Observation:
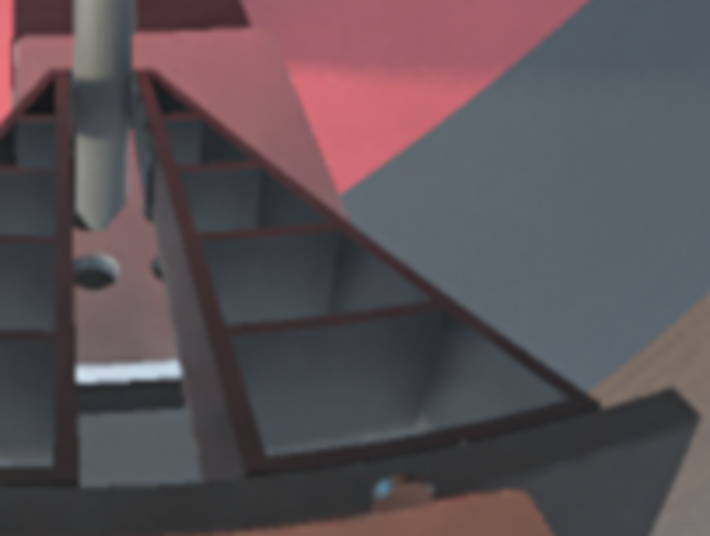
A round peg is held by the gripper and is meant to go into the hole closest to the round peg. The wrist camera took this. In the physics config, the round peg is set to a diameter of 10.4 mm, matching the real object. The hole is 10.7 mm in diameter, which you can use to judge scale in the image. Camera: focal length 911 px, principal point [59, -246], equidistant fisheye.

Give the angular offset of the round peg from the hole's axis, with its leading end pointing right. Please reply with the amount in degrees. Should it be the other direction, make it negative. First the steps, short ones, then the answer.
Leading end at [98, 224]
30 mm back along its center line: [102, 99]
If it were straight, that would be at [102, 110]
The difference has a component of 0.6 px left
At about 5.56 px/mm, that's 0.6 / 5.56 = 0.1 mm
Its rear end leans asin(0.1 / 30) = 0° that way
Final answer: 0

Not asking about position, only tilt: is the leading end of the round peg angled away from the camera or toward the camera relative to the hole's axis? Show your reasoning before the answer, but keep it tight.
Leading end at [98, 224]
30 mm back along its center line: [102, 99]
If it were straight, that would be at [102, 110]
The difference has a component of 11.2 px away from the camera
At about 3.4 px/mm, that's 11.2 / 3.4 = 3.3 mm
Its rear end leans asin(3.3 / 30) = 6° that way, so its leading end points toward the camera
Final answer: toward
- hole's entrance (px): [93, 271]
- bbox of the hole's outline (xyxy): [67, 253, 119, 290]
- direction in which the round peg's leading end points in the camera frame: [0.00, 0.98, 0.18]
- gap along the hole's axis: 14.8 mm
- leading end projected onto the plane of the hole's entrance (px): [96, 271]
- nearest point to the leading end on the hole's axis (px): [95, 224]
